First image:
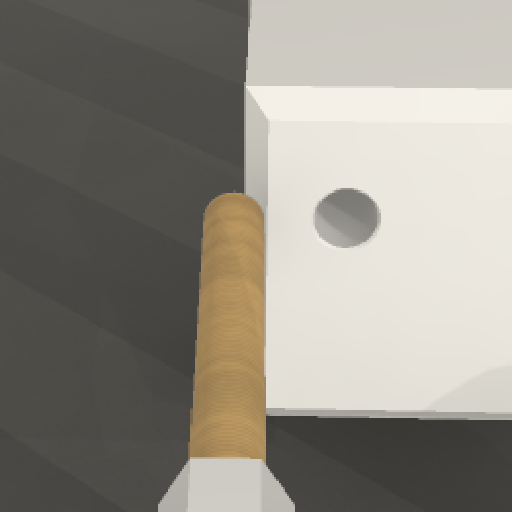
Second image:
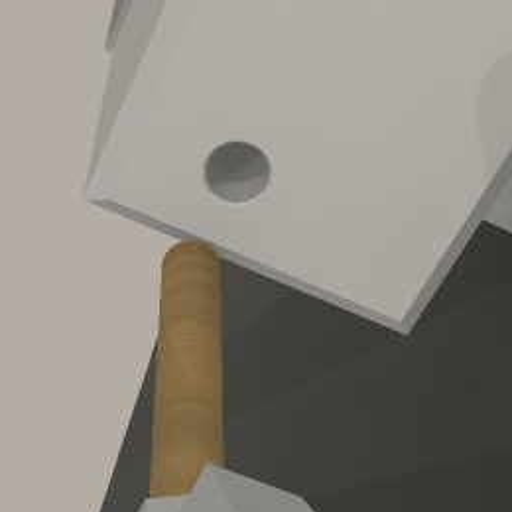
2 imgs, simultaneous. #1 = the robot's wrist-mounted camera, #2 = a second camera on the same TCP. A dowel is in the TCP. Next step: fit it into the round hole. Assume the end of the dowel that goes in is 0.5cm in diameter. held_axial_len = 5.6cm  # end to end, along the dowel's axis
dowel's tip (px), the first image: (233, 219)
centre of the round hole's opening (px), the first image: (346, 220)
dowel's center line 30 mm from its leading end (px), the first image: (228, 440)
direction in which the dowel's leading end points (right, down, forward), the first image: [0.02, -0.65, 0.76]
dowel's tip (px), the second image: (191, 267)
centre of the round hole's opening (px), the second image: (237, 174)
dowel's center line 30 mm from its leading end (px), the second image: (187, 479)
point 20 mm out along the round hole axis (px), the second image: (234, 301)
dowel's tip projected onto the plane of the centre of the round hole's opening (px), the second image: (191, 265)
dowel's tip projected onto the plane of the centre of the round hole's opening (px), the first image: (234, 218)

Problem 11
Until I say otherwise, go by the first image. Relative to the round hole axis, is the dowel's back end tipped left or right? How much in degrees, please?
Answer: right, 1°

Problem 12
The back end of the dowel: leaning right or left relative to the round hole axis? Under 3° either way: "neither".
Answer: neither

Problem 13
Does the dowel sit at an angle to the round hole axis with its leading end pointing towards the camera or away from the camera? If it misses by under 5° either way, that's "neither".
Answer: neither

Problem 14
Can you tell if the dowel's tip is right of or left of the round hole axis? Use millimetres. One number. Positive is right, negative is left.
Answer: -9

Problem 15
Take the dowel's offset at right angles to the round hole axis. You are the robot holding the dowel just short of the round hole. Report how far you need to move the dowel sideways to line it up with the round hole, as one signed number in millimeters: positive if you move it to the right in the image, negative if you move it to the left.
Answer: +9 mm
